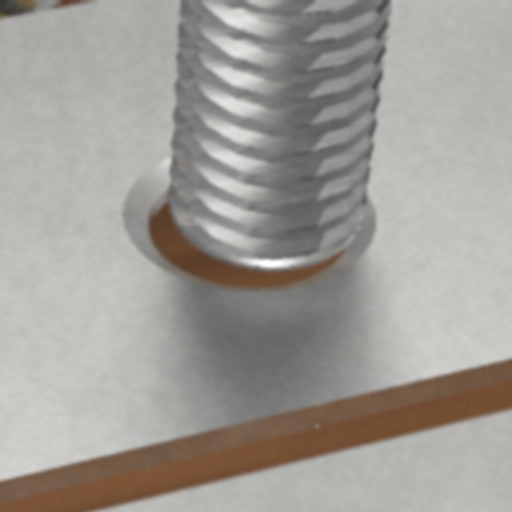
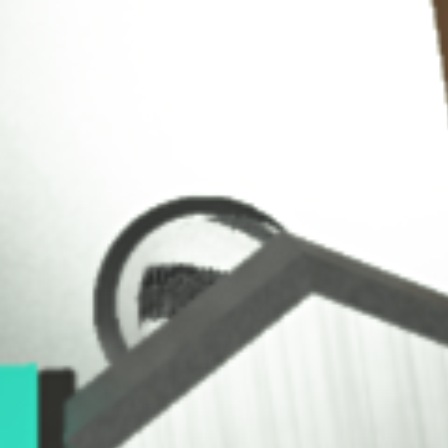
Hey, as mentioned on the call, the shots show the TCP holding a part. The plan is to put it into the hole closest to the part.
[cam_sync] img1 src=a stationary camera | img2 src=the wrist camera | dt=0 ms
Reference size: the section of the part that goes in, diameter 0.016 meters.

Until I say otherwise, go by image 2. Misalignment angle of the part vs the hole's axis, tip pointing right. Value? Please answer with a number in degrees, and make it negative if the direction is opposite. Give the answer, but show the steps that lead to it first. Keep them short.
Tip at [225, 301]
50 mm back along its center line: [268, 390]
If it were straight, that would be at [189, 390]
The difference has a component of 79.5 px right
At about 14.84 px/mm, that's 79.5 / 14.84 = 5.4 mm
Its back end leans asin(5.4 / 50) = 6° that way, so its tip points left
So: -6

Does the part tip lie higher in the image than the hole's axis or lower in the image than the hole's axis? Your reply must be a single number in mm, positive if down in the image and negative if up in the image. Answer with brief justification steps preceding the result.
Tip at [225, 301], hole at [205, 306]
Gap along the axis ≈ 1.8 mm
Pushed straight in, it lands at [226, 298]
Its miss has a component of 8.6 px up in the image
Scale that way ≈ 11.2 px/mm
Offset = 8.6 / 11.2 = 0.8 mm
So: -0.8

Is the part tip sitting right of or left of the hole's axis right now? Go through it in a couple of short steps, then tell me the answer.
Tip at [225, 301], hole at [205, 306]
Gap along the axis ≈ 1.8 mm
Pushed straight in, it lands at [226, 298]
Its miss has a component of 20.4 px right
Scale that way ≈ 11.21 px/mm
Offset = 20.4 / 11.21 = 1.8 mm
So: right
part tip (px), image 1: [265, 208]
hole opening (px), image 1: [249, 215]
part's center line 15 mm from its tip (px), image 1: [280, 56]
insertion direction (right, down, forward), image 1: [-0.02, 0.73, 0.68]
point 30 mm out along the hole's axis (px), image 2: [183, 355]
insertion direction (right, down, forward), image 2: [0.08, 0.05, 1.00]
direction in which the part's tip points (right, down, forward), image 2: [-0.02, 0.05, 1.00]
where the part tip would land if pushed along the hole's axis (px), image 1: [264, 227]
